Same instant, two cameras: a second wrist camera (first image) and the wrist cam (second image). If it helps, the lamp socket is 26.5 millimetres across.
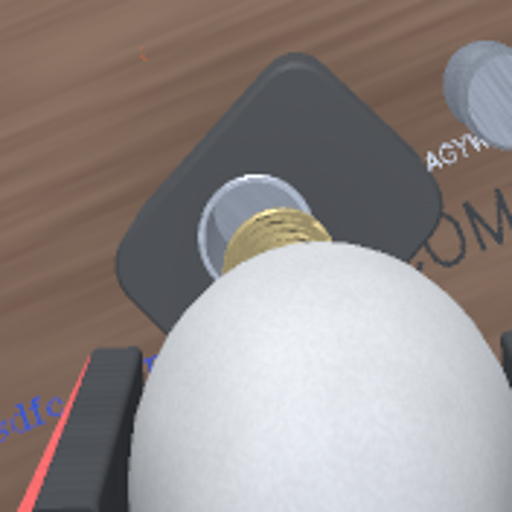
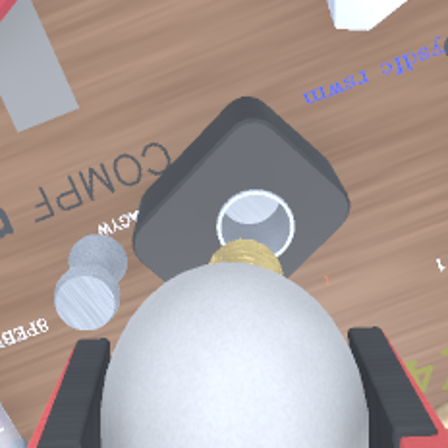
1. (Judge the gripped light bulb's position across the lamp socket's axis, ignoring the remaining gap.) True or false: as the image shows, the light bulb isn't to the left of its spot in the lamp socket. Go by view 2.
False
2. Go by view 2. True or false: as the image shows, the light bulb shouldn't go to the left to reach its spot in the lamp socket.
True
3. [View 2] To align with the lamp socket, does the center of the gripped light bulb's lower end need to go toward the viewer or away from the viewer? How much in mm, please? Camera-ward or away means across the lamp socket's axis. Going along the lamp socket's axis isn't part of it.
2 mm toward
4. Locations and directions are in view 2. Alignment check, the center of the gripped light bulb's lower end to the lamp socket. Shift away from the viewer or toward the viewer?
Toward
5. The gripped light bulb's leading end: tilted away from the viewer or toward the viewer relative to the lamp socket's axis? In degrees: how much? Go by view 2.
9 degrees away
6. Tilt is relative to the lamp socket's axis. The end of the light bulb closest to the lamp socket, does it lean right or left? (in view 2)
It leans right.
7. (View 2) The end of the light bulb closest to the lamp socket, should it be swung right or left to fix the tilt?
It should be swung left.
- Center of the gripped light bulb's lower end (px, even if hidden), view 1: (279, 262)
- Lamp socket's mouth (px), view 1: (256, 237)
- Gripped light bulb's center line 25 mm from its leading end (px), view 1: (295, 326)
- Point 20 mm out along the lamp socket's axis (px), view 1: (253, 265)
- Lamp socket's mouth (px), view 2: (255, 227)
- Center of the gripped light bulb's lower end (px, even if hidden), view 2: (245, 275)
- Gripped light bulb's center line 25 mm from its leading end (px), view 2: (241, 318)
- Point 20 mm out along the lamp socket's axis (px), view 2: (261, 258)
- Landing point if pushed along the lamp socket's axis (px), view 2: (239, 233)
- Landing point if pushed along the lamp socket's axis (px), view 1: (280, 226)
